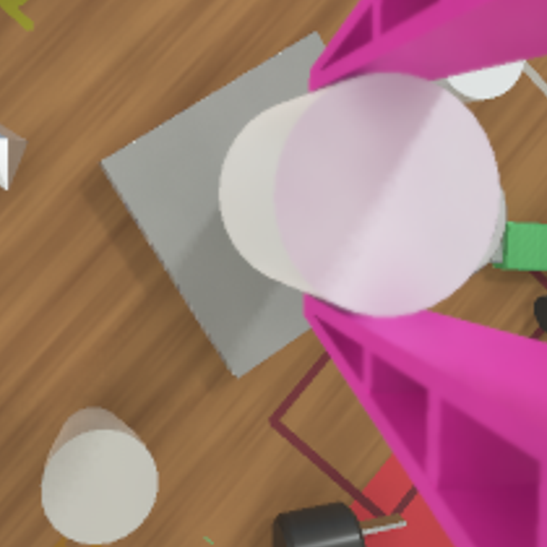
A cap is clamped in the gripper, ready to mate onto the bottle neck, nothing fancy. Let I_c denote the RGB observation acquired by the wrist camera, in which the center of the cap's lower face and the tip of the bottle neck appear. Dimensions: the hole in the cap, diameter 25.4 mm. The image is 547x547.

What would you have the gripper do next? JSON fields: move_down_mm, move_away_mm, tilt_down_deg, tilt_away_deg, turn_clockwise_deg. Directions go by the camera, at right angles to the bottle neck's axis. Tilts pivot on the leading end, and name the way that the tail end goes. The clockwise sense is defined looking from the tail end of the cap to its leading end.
{"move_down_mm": 2.5, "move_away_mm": 28.4, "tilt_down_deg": 0, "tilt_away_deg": 0, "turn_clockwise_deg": 0}
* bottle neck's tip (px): (446, 214)
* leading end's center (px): (309, 193)
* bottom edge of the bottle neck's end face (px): (443, 280)
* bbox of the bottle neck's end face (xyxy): [385, 148, 505, 280]
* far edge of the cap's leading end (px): (395, 197)
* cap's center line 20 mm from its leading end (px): (358, 194)
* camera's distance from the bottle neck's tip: 14.4 cm
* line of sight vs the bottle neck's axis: 29 degrees
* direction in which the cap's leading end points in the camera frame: [-0.24, -0.03, 0.97]
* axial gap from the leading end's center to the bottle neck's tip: 8 mm
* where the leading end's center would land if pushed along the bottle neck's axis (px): (294, 192)
